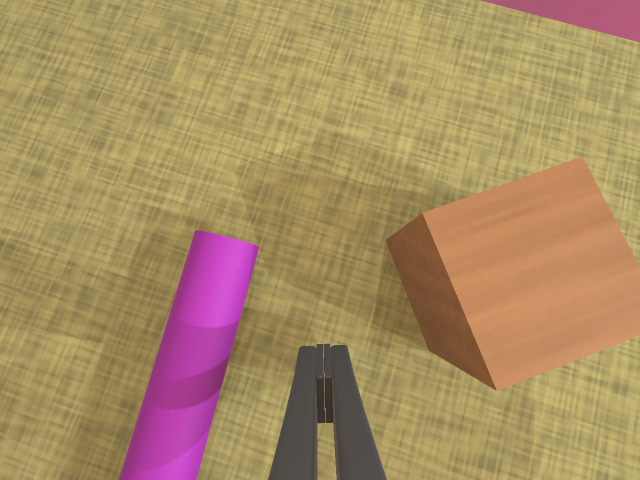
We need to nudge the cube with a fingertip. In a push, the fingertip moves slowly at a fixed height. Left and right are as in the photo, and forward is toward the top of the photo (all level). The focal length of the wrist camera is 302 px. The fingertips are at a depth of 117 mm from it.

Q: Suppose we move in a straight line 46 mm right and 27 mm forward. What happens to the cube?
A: It slides along with almost no turn.

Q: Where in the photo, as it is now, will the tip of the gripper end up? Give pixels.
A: [437, 291]

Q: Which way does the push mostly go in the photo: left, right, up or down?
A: right

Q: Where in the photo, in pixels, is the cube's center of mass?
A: [491, 271]

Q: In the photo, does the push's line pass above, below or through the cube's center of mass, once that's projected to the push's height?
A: Through it
